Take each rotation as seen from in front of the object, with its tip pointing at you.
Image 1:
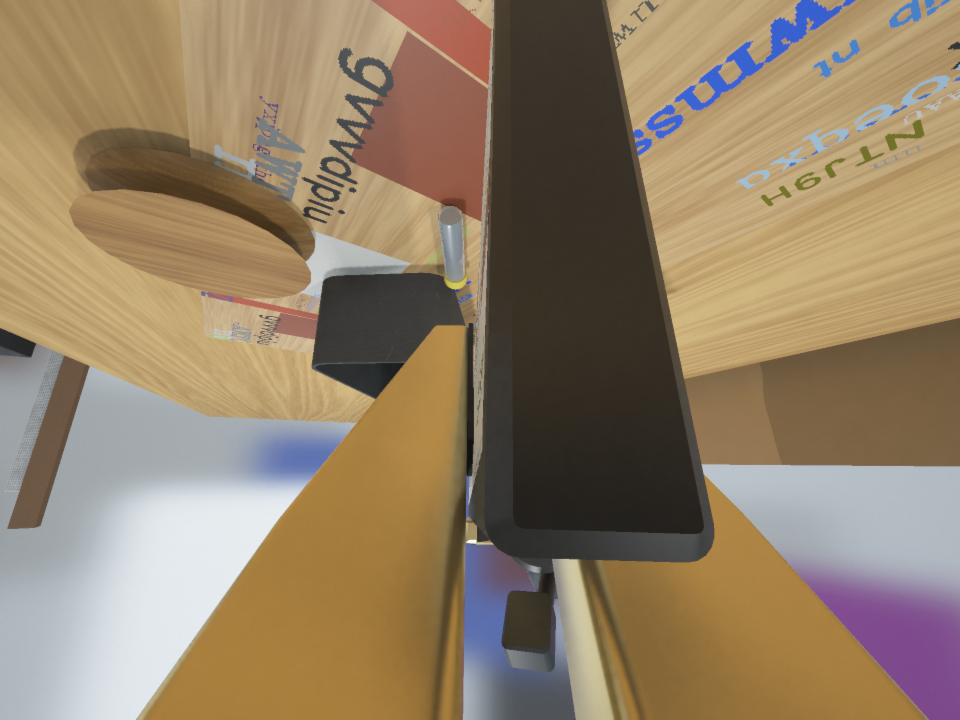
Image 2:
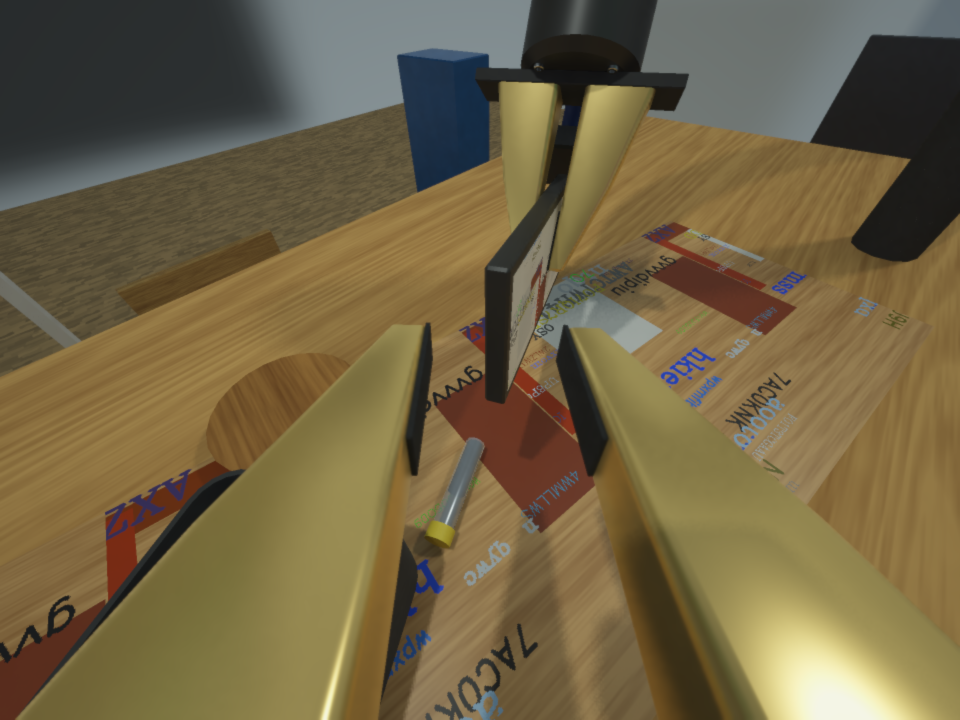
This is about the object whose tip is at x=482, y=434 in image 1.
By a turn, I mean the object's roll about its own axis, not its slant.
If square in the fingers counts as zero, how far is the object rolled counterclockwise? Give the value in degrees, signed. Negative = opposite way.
2

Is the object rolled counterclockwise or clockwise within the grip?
Counterclockwise
